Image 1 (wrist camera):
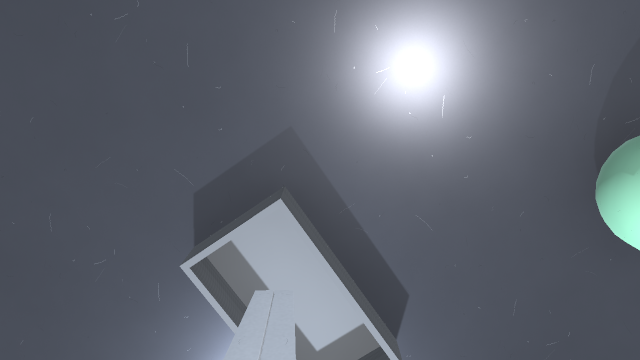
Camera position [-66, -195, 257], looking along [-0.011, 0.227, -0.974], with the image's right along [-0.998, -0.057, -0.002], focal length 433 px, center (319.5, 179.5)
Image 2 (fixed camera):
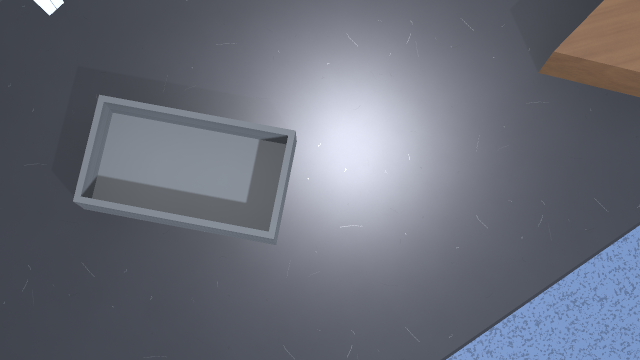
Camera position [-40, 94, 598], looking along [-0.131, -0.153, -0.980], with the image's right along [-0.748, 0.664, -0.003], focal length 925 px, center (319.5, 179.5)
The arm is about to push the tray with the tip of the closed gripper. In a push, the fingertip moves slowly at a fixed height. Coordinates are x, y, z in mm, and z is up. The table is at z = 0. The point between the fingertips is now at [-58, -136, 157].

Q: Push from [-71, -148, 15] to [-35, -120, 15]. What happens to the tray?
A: It slides, and turns counterclockwise by about 15° (seen from above).
